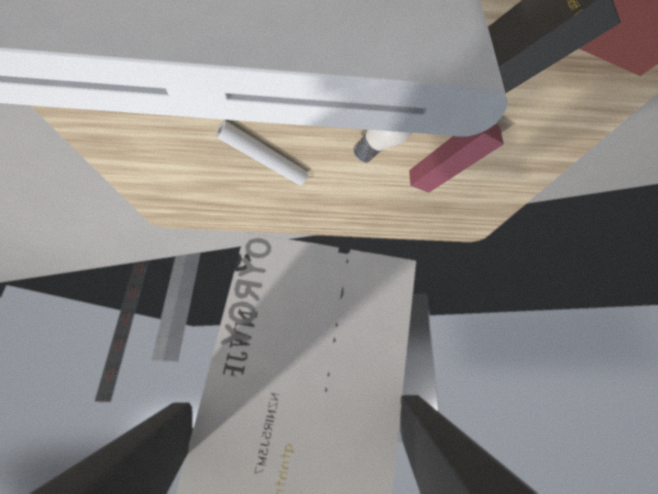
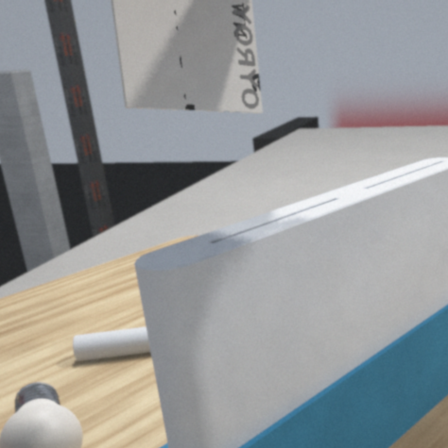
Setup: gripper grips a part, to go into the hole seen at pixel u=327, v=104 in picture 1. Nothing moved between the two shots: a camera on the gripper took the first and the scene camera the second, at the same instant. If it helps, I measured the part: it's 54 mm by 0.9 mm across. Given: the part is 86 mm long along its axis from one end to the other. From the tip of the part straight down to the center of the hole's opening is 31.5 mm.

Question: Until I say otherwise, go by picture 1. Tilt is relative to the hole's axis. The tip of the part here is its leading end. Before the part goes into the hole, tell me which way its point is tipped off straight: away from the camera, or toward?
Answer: Toward

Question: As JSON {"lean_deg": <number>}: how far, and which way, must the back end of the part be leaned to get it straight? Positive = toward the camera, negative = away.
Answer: {"lean_deg": 7}

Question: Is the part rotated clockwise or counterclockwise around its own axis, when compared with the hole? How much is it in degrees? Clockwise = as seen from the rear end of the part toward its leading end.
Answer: 3° counterclockwise

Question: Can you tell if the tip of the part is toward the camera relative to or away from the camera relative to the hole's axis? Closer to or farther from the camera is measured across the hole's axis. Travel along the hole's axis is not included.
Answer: away

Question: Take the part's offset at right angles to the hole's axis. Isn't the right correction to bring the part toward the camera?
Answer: Yes

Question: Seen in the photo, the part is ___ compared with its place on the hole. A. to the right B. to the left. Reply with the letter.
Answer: A
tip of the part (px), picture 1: (329, 246)
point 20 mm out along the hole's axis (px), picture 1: (325, 163)
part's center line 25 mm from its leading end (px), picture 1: (314, 327)
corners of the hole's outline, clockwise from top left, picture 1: (226, 93), (425, 109), (422, 115), (228, 100)
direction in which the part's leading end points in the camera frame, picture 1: [0.17, -0.95, 0.27]
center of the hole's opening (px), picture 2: (280, 218)
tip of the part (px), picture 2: (201, 110)
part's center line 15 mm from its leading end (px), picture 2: (195, 59)
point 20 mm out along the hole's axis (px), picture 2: (273, 152)
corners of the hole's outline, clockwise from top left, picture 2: (208, 241), (333, 198), (338, 198), (214, 242)
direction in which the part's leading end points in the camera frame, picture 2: [0.07, 0.98, 0.18]
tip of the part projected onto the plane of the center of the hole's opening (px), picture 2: (214, 210)
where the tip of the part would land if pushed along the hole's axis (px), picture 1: (331, 164)

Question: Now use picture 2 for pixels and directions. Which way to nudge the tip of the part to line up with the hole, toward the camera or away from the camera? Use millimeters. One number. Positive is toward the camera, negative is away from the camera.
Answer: 16.9
